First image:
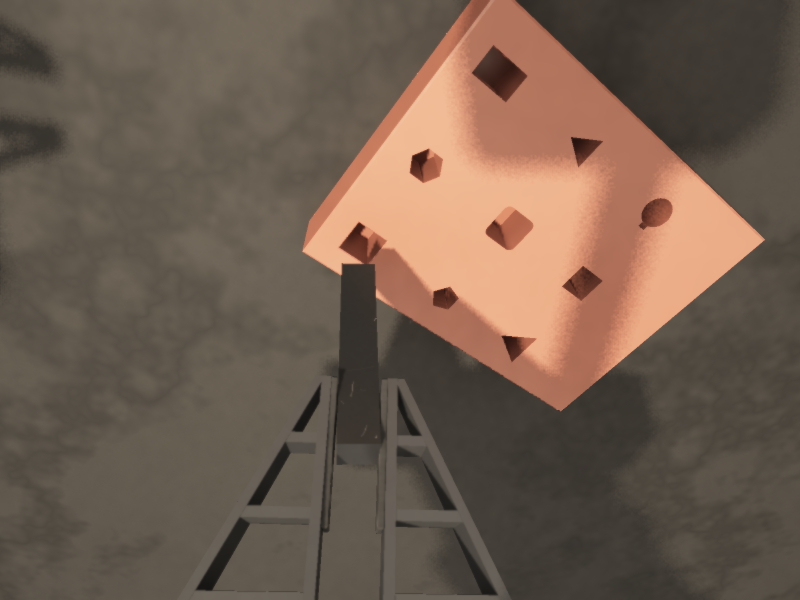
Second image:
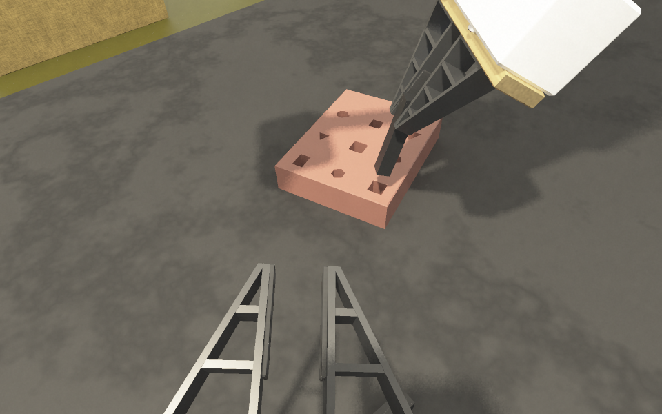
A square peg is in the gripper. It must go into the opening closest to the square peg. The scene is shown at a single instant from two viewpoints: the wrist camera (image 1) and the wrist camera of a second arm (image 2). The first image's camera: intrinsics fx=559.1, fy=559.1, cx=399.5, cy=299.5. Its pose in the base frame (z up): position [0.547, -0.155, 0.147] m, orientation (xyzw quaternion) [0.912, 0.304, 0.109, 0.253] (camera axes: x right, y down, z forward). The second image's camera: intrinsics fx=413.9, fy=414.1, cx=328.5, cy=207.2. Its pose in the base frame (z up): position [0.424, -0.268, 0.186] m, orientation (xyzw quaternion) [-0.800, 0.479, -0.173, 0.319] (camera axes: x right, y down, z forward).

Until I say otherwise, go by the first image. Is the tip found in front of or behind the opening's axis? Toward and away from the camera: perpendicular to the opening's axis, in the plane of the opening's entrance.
behind
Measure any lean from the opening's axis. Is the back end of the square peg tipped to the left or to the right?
right
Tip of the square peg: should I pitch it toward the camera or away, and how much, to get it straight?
Away, 15°
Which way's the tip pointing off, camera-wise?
Toward the camera.
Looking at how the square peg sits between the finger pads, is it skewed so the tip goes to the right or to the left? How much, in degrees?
left, 3°
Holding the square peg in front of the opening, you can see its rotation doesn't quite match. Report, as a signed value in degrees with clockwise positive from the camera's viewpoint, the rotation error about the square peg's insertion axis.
-33 degrees
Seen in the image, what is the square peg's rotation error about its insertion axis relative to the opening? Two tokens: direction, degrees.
anticlockwise 33
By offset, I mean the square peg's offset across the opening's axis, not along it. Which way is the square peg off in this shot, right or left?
It's off to the left.
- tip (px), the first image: (357,275)
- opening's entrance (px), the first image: (363,244)
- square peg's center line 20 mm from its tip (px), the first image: (357,342)
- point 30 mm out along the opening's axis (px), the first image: (361,309)
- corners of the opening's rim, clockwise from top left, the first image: (358,222), (387,241), (366,265), (338,248)
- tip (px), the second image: (381,171)
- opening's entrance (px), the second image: (377,187)
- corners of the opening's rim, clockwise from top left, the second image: (373,180), (387,184), (381,194), (367,189)
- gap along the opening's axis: 13 mm
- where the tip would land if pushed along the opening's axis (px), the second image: (380,188)
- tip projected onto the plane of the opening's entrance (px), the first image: (358,250)
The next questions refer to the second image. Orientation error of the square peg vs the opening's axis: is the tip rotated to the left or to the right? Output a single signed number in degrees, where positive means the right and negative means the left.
-14
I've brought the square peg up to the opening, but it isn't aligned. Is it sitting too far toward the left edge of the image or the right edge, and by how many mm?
The right edge, 2 mm
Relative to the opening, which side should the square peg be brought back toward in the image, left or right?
Left
